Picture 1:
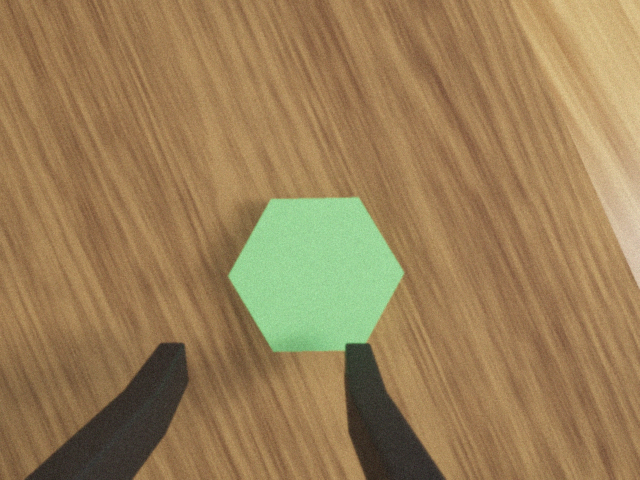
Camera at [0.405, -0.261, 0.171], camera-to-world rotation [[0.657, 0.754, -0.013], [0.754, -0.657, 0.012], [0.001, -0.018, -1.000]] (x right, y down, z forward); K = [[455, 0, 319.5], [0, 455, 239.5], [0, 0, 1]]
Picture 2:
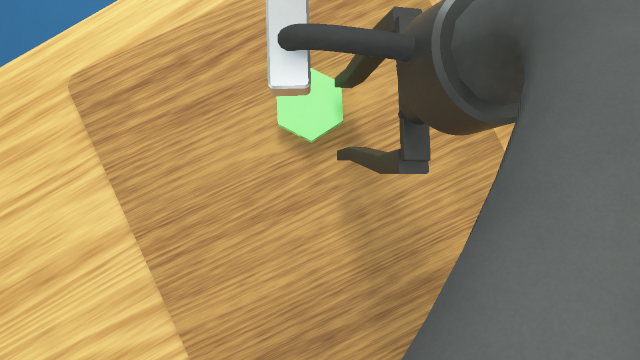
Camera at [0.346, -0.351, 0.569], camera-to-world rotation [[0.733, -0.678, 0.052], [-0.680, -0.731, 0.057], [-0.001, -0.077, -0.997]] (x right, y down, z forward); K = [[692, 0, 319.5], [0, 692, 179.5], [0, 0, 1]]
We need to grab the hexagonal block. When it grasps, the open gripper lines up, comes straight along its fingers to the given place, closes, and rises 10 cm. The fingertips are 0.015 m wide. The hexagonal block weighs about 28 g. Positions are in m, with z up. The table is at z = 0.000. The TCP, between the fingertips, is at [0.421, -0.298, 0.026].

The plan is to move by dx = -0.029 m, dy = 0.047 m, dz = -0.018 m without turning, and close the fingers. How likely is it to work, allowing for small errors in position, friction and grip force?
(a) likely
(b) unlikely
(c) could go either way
c

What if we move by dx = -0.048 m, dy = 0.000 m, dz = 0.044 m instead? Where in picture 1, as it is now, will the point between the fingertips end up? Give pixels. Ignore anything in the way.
[102, 251]
